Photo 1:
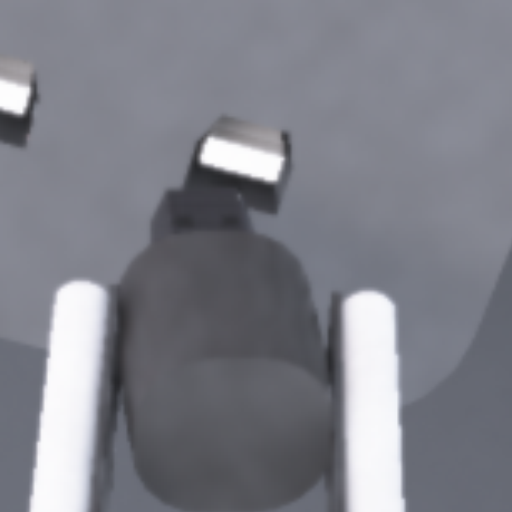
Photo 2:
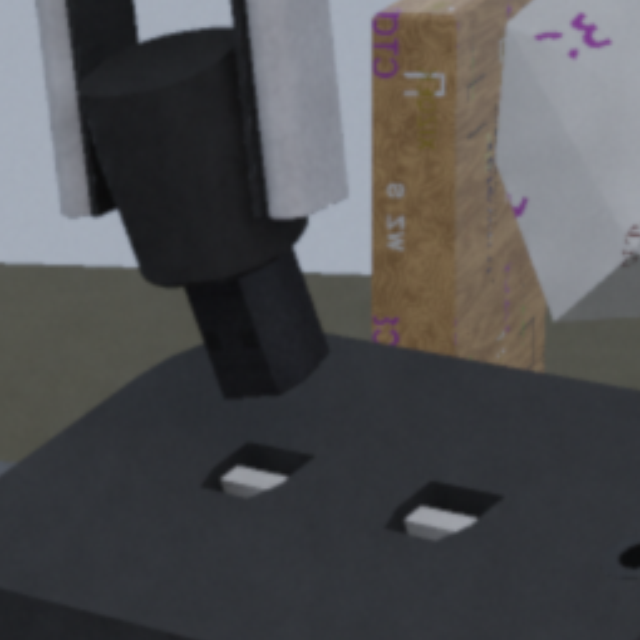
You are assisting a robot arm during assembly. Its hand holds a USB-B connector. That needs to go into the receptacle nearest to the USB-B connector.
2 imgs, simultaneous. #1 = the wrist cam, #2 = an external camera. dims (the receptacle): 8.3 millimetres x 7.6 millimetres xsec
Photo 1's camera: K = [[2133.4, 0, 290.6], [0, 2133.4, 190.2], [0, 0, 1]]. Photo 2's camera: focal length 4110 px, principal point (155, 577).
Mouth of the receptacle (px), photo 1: (242, 163)
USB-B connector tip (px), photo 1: (200, 227)
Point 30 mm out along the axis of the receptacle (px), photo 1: (245, 348)
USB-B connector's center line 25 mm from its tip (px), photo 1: (227, 400)
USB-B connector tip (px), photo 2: (272, 378)
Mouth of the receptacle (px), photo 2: (253, 470)
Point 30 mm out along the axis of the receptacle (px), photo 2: (160, 158)
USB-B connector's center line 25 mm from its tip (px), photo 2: (177, 111)
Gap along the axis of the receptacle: 8.0 mm
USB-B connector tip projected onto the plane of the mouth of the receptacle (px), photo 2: (295, 459)
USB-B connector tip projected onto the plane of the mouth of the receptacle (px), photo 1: (201, 183)
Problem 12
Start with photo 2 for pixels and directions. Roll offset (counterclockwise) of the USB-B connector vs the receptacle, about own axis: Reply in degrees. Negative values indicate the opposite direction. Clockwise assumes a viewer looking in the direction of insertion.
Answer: 14.8
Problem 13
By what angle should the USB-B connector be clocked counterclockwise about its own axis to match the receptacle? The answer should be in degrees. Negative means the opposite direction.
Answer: -14.8
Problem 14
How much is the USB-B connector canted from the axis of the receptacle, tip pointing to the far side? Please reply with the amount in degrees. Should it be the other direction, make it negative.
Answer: -4.0
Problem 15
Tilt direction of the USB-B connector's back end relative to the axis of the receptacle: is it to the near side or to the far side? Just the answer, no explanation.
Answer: Far side
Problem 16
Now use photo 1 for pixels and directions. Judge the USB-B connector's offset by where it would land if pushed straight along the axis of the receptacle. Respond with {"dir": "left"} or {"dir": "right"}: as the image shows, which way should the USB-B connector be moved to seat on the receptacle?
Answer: {"dir": "right"}
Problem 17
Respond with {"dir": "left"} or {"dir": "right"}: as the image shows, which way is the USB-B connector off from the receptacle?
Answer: {"dir": "left"}
